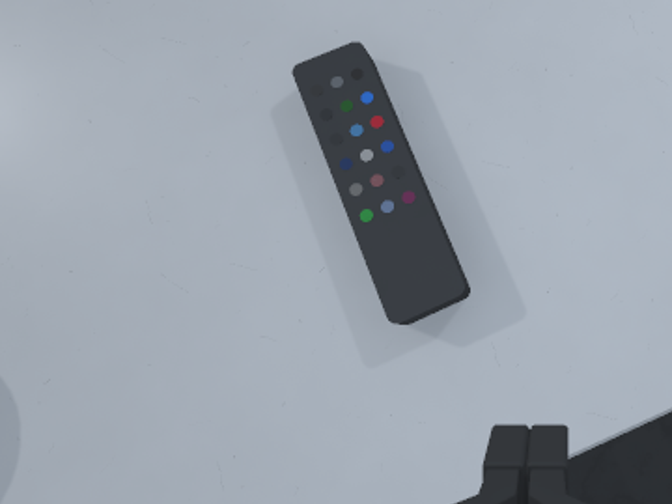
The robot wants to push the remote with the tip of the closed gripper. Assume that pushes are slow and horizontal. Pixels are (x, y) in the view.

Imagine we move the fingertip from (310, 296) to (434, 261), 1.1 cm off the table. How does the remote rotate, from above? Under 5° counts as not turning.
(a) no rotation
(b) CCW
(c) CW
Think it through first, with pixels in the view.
In the view, it goes mostly right.
The center of mass is at (379, 179).
The push's line passes below the center of mass.
Pushing right, below the center of mass, turns it counterclockwise.
Answer: b
